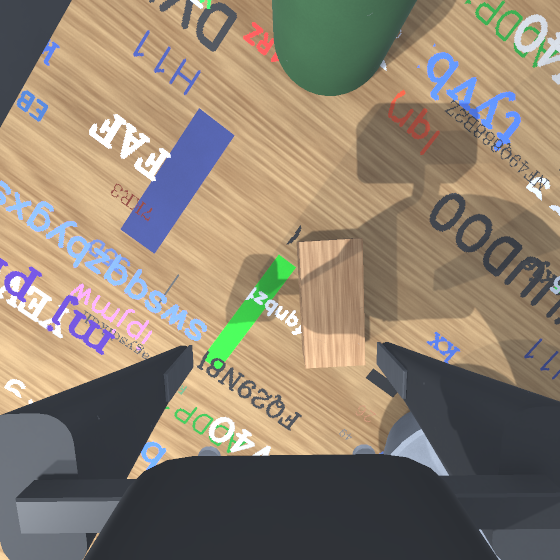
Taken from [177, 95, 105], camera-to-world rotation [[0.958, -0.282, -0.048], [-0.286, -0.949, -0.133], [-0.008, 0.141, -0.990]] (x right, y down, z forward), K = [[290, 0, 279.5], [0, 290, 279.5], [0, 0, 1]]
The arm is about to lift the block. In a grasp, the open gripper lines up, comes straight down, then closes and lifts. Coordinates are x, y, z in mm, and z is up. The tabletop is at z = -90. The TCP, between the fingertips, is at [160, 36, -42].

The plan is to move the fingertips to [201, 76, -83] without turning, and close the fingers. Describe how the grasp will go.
It's held firmly, and lifts cleanly.

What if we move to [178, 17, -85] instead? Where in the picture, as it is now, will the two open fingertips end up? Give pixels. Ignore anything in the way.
[245, 350] and [388, 347]
